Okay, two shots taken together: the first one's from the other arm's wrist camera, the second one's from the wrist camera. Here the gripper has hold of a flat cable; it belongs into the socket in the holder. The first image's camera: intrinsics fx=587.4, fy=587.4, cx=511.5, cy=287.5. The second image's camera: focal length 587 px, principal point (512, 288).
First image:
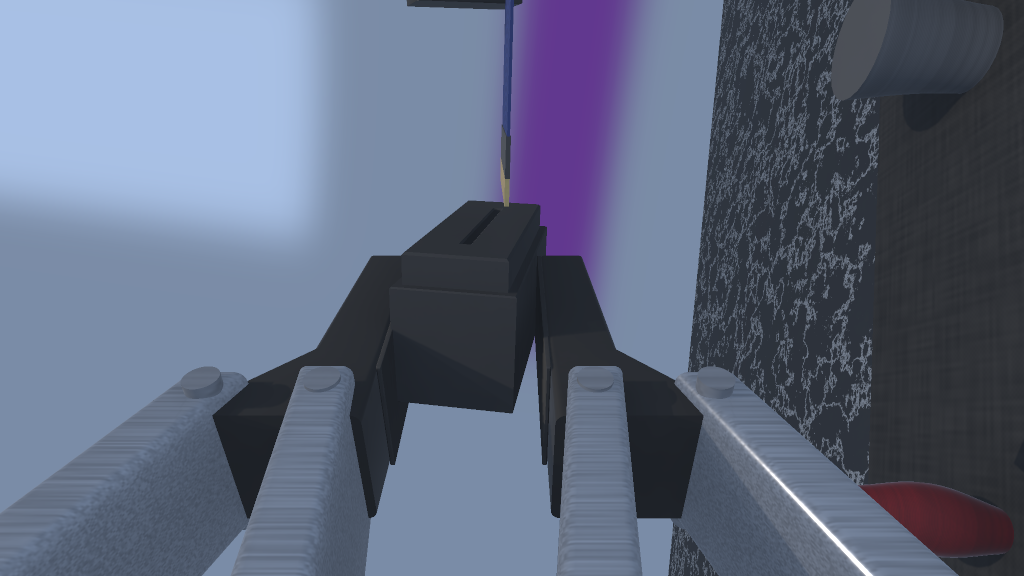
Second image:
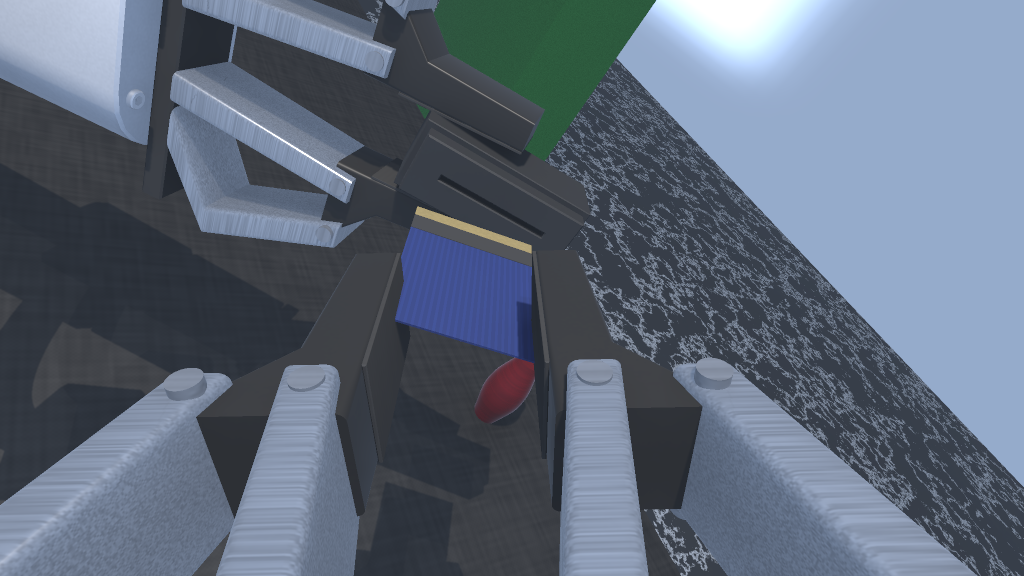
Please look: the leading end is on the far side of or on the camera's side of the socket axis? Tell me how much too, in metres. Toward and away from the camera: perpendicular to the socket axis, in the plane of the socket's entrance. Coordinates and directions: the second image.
0.0025 m to the far side
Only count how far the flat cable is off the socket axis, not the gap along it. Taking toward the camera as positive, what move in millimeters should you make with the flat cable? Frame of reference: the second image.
2.5 mm
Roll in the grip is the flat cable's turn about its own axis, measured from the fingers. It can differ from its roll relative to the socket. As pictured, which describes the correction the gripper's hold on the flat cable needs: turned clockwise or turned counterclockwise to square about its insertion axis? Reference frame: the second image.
It needs to be turned counterclockwise.
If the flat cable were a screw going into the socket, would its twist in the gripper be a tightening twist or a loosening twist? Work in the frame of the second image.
It would be a tightening twist of 21 degrees.
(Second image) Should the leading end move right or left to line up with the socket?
right
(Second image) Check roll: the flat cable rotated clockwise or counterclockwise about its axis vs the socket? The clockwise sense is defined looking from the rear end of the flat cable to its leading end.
counterclockwise
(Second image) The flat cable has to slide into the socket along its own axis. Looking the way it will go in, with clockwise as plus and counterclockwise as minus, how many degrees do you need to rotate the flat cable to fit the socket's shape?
+11°
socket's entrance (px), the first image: (483, 223)
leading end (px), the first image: (504, 190)
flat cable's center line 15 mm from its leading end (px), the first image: (506, 97)
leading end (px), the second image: (475, 227)
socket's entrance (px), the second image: (492, 207)
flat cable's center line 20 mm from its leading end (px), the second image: (469, 271)
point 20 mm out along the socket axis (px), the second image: (489, 247)
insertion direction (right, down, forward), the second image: [0.01, -0.55, 0.83]
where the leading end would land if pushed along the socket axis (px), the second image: (476, 215)
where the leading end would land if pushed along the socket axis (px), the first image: (503, 227)
